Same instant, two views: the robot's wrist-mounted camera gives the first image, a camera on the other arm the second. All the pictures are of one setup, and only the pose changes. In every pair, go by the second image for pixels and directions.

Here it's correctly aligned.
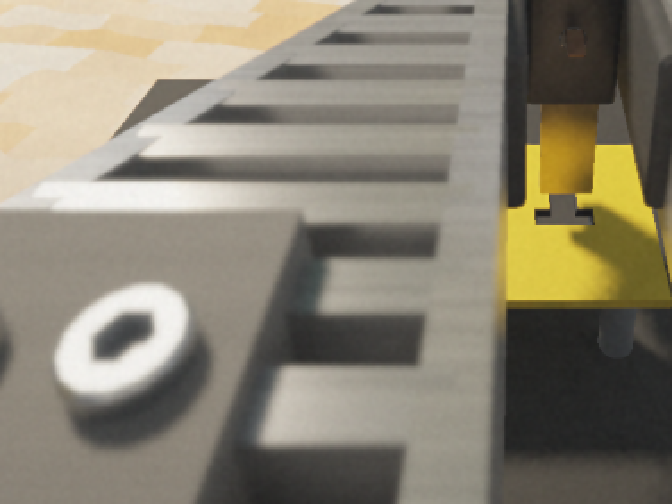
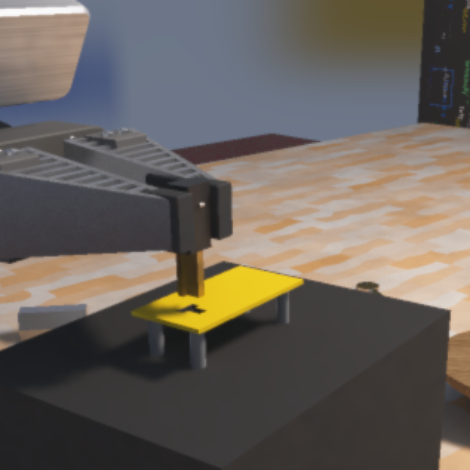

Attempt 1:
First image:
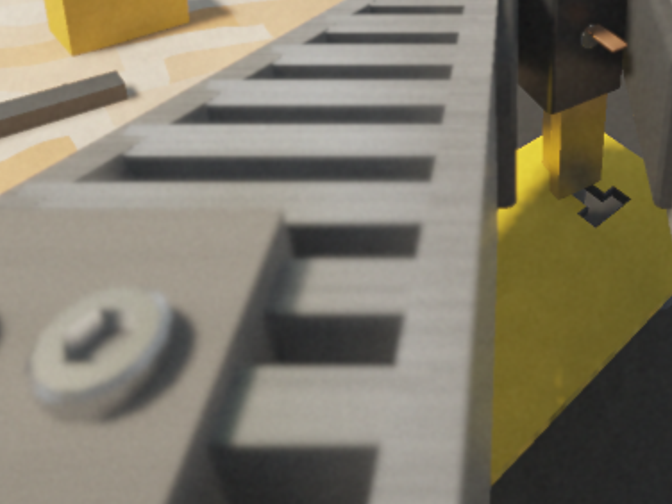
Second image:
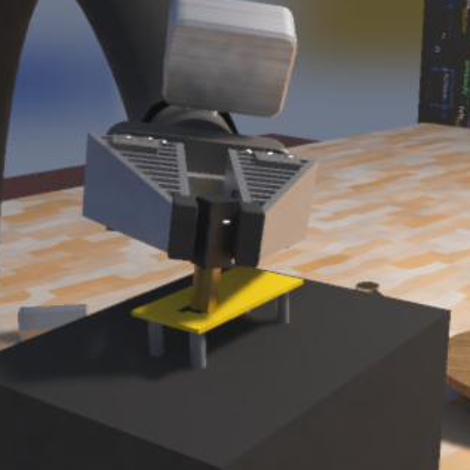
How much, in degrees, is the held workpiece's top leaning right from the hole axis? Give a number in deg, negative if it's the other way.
8
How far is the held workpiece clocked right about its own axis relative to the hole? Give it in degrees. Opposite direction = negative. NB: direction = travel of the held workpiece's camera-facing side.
-15
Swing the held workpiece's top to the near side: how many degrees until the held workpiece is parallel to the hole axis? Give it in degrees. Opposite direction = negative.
1
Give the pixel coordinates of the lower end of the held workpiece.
x=205, y=310
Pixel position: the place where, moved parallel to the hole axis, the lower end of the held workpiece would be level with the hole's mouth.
x=205, y=312
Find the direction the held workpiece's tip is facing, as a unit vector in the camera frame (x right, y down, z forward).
[-0.14, 0.93, 0.33]

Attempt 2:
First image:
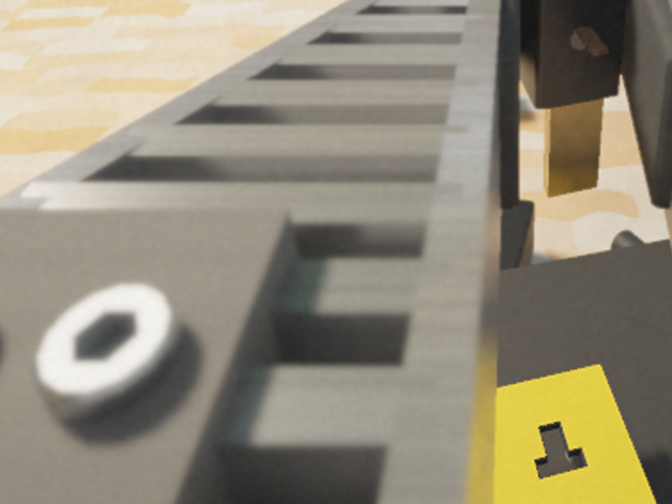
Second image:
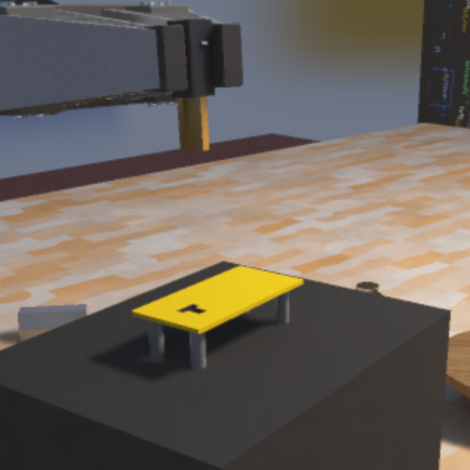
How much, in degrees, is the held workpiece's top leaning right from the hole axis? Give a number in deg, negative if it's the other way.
-1
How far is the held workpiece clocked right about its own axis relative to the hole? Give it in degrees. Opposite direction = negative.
2
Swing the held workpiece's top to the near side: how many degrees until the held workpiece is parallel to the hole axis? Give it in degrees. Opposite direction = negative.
3
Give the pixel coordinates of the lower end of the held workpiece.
x=197, y=149
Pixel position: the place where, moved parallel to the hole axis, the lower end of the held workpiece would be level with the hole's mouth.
x=202, y=312
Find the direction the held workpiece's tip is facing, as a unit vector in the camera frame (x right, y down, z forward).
[0.03, 0.95, 0.32]

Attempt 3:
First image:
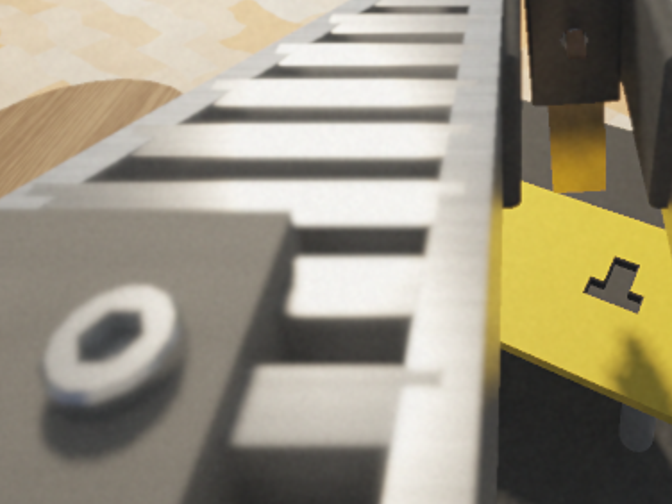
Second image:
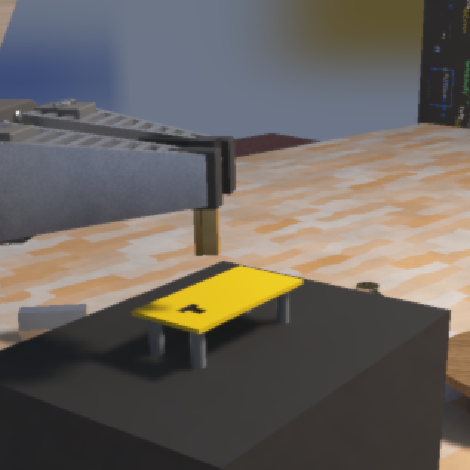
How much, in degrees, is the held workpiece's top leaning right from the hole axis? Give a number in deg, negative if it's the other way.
0
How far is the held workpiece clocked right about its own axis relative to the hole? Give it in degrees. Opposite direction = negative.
25
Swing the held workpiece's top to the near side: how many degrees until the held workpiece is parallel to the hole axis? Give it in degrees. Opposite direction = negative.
4
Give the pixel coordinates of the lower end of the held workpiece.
x=208, y=254
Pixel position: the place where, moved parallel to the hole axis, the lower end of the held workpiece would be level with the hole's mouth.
x=210, y=303
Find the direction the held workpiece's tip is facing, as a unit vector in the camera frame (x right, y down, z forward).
[0.01, 0.95, 0.30]
